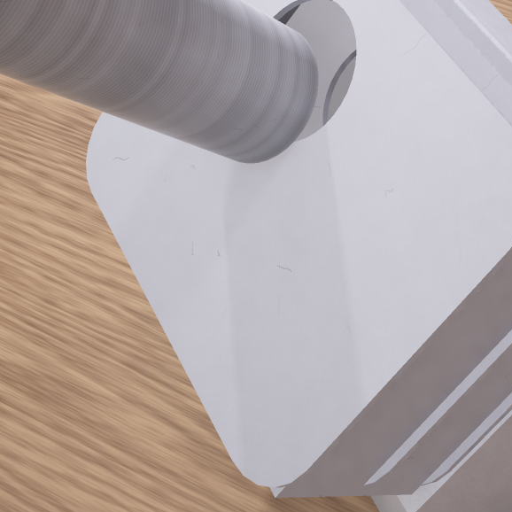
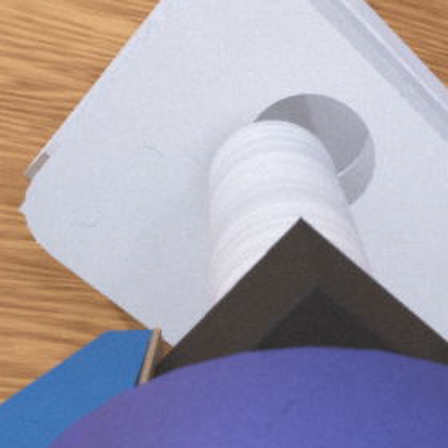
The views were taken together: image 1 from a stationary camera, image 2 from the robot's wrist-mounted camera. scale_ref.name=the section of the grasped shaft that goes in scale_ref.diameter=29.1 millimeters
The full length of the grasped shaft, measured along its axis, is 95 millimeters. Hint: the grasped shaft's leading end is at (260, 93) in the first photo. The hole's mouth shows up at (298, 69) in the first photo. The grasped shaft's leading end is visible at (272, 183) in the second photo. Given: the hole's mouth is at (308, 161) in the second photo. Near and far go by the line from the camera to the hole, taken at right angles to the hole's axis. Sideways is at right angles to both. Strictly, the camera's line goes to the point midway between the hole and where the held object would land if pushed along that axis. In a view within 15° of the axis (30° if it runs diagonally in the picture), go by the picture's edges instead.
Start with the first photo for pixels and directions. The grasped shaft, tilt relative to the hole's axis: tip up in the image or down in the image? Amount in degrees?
2 deg down

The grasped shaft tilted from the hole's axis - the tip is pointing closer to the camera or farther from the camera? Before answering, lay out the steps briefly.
Tip at (260, 93)
30 mm back along its center line: (152, 43)
If it were straight, that would be at (141, 44)
The difference has a component of 9.0 px closer to the camera
At about 3.34 px/mm, that's 9.0 / 3.34 = 2.7 mm
Its back end leans asin(2.7 / 30) = 5° that way, so its tip points farther from the camera
So: farther

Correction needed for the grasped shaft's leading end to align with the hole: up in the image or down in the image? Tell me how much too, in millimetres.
7.5 mm up

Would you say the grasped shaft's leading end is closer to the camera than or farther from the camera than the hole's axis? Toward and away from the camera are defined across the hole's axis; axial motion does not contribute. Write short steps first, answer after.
The first photo: tip at (260, 93), hole at (298, 69)
The second photo: tip at (272, 183), hole at (308, 161)
Let g be the gap along the axis, d the offset away from the first photo's camera, and s the offset downward in the first photo
s ≈ 7.5 mm
In the first photo it looks 5.0 mm out along the axis: 0.74 g + 0.67 d - 0.02 s = 5.0
In the second photo it looks -8.3 mm across the axis (right is positive): -0.92 d - 0.39 s = -8.3
Solving: g = 1.7 mm, d = 5.8 mm
So: farther
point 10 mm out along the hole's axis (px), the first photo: (262, 52)
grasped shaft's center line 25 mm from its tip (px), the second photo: (281, 228)
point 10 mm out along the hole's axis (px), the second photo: (309, 176)
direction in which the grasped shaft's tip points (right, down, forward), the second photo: [-0.11, -0.54, 0.83]
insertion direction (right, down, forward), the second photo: [-0.02, -0.55, 0.84]
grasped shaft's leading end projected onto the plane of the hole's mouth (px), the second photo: (272, 181)
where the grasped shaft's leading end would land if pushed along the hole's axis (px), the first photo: (266, 95)

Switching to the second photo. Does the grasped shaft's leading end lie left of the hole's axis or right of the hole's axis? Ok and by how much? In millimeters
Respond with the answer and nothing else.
8.0 mm left

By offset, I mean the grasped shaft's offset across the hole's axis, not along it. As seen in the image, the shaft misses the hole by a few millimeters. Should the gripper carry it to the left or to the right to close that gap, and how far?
To the right, 8.0 mm

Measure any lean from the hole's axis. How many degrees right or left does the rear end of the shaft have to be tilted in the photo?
6° left.

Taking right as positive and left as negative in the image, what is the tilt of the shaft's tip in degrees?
-6°
